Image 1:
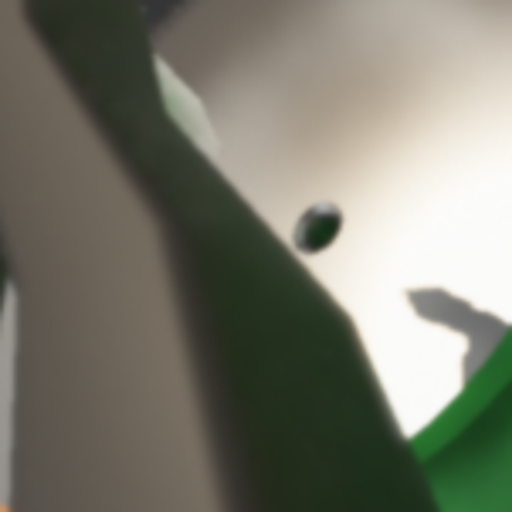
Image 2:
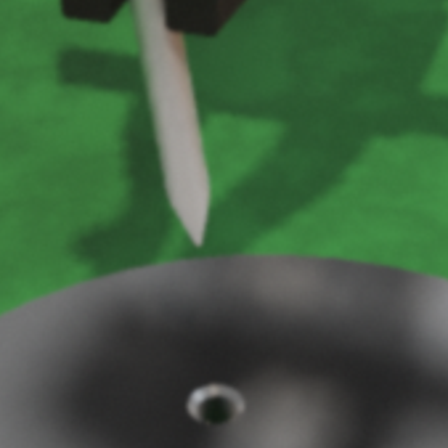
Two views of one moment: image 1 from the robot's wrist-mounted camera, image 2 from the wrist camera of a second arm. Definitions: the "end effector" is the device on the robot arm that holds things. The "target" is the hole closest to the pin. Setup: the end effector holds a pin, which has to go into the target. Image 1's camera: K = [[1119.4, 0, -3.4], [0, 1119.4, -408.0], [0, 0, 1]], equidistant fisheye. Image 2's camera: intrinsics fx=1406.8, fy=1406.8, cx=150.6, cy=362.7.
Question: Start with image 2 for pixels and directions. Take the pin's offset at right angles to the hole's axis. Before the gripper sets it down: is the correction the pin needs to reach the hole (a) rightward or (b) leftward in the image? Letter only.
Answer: a
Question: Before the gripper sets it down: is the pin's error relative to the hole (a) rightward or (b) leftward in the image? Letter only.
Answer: b
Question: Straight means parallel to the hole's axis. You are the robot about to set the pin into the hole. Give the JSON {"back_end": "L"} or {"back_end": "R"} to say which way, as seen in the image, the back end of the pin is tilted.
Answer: {"back_end": "L"}
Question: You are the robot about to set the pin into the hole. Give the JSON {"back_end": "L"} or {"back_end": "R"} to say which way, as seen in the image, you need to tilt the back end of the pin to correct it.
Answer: {"back_end": "R"}
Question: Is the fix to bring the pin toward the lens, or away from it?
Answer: Toward the lens, 4 mm.
